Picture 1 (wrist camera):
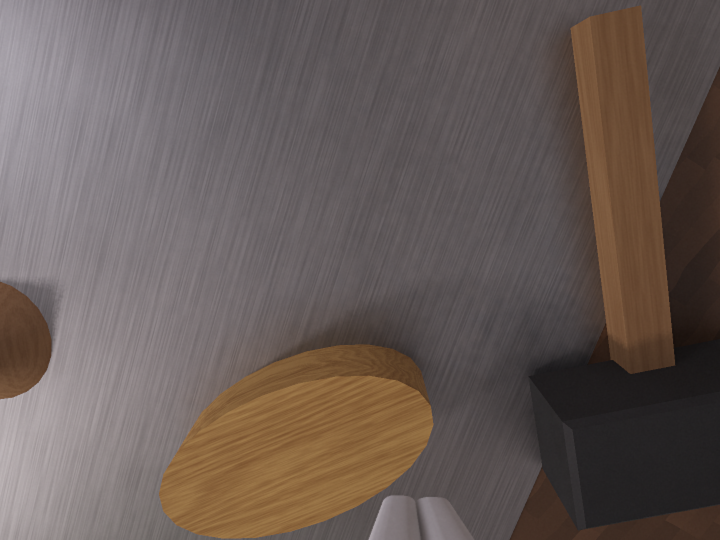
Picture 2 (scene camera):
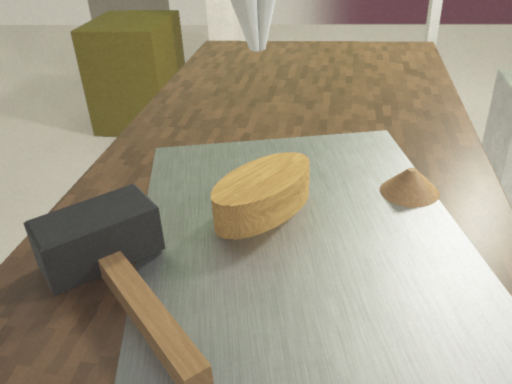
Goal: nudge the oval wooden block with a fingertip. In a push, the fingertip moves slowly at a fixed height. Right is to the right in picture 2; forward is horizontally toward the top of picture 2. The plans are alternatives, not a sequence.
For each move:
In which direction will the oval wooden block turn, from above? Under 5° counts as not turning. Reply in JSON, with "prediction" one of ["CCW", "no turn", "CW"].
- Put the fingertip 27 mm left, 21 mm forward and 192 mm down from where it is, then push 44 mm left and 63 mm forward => {"prediction": "CW"}
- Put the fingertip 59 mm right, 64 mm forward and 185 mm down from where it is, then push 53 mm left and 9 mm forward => {"prediction": "CW"}
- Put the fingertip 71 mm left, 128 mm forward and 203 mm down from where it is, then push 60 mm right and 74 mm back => {"prediction": "CCW"}
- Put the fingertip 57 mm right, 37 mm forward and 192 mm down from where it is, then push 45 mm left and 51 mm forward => {"prediction": "no turn"}
